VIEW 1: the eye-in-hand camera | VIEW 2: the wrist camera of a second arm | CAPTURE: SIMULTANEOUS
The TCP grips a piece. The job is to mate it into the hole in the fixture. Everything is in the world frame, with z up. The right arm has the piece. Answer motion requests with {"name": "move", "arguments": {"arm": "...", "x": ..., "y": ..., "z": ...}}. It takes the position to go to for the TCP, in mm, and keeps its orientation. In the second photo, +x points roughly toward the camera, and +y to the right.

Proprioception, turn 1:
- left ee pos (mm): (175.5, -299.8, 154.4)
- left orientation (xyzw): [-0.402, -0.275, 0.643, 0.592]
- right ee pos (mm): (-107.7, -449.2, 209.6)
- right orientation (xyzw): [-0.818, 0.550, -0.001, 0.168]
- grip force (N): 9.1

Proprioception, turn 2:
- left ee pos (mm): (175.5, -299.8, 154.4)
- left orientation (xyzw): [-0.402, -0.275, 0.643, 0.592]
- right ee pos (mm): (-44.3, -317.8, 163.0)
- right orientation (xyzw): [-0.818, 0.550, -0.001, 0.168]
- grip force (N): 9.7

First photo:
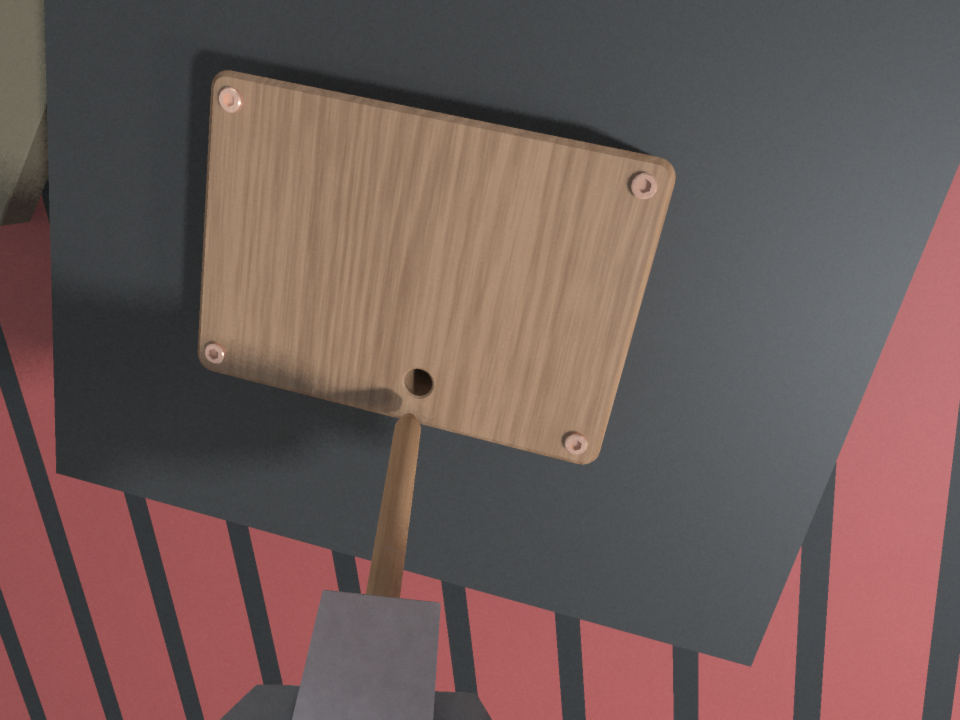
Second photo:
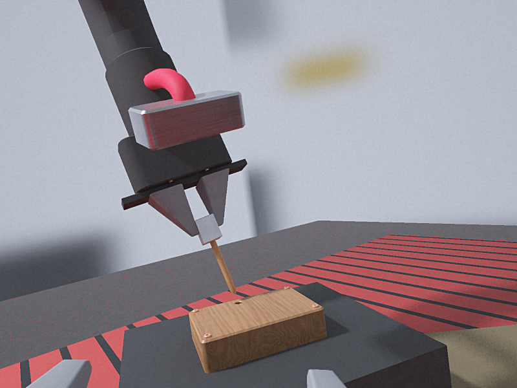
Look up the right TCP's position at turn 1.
(-107.7, -449.2, 209.6)
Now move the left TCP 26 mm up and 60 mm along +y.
{"name": "move", "arguments": {"arm": "left", "x": 175.5, "y": -239.8, "z": 180.4}}
